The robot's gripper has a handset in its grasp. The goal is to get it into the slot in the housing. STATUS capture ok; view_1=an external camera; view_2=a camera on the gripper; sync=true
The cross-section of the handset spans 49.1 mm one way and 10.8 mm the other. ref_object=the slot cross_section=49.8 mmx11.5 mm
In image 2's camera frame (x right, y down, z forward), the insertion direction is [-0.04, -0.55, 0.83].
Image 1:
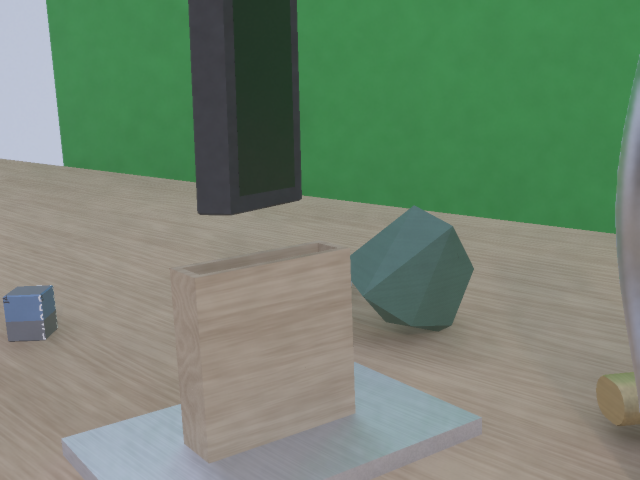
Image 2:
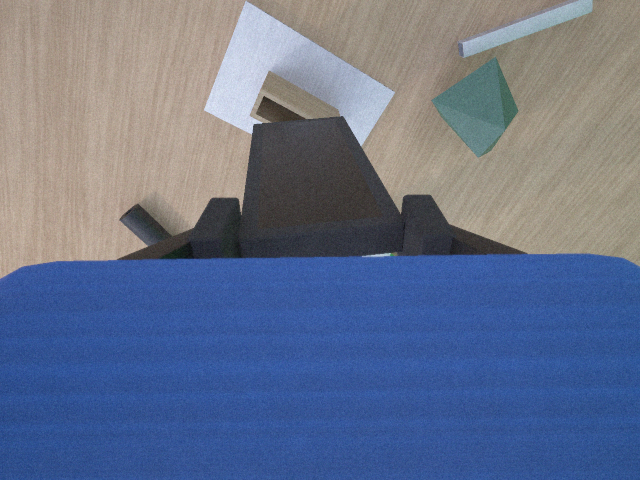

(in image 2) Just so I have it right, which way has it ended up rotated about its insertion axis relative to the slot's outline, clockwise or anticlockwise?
Anticlockwise
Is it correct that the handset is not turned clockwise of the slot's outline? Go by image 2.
Yes
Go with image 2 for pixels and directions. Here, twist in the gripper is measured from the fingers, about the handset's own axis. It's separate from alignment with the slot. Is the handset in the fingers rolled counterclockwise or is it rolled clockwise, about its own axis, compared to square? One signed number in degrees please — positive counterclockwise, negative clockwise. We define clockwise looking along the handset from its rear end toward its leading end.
3
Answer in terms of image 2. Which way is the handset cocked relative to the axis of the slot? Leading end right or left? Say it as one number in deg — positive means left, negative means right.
4
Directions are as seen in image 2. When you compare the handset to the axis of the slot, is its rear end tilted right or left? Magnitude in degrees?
4 degrees right
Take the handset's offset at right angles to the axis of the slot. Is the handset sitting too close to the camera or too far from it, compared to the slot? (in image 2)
Too close
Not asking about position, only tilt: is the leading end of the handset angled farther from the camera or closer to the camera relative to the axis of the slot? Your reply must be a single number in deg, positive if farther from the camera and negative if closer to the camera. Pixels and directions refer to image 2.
1
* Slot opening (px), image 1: (262, 257)
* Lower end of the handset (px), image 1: (254, 207)
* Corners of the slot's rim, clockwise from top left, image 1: (181, 268), (317, 242), (337, 248), (199, 274)
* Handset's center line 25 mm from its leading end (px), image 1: (251, 125)
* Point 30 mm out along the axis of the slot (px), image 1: (257, 161)
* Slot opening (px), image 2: (298, 125)
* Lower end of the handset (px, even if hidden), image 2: (299, 129)
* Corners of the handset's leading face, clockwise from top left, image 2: (254, 124), (342, 116), (342, 134), (257, 142)
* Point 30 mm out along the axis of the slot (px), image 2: (297, 142)
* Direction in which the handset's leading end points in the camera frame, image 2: [-0.11, -0.54, 0.84]
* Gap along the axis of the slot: 15.7 mm
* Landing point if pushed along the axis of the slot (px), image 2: (299, 121)
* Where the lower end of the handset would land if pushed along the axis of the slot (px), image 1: (256, 256)
